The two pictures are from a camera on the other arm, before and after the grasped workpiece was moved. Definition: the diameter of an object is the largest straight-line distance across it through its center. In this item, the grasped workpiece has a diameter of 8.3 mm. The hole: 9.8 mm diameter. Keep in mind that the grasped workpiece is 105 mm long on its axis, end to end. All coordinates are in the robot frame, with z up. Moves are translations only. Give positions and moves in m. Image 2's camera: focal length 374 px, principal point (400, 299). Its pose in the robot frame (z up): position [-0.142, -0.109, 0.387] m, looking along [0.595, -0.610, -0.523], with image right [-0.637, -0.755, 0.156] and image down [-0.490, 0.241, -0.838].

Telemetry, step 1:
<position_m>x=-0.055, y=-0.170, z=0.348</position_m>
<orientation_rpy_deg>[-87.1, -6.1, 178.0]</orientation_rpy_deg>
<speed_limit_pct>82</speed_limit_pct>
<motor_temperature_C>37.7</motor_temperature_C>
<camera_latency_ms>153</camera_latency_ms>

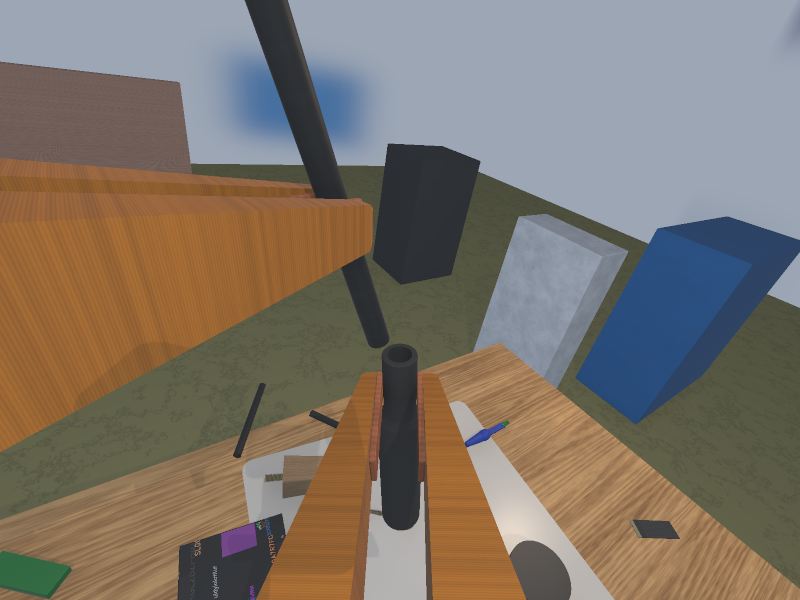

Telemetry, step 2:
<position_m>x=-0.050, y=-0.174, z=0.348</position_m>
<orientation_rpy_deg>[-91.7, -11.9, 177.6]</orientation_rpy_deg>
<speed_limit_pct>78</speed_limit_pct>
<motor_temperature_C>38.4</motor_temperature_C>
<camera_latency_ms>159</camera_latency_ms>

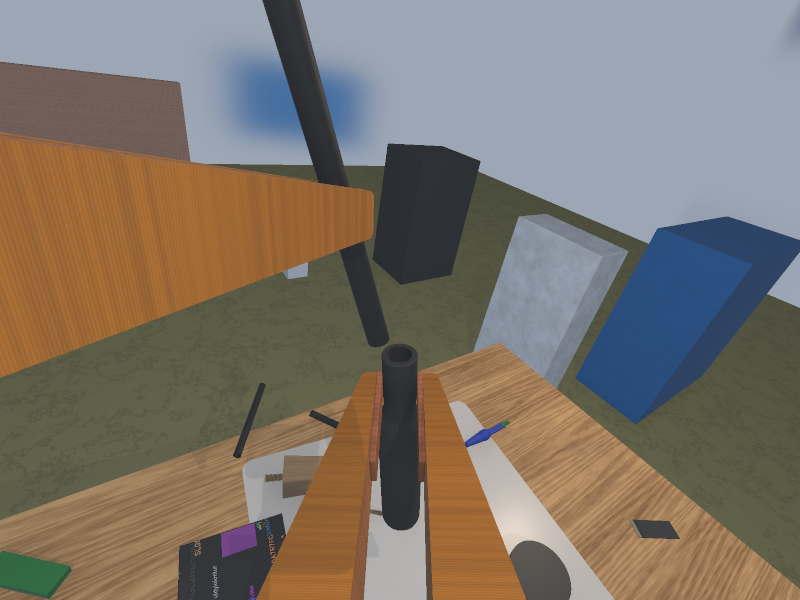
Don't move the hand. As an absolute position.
x=-0.050, y=-0.174, z=0.348
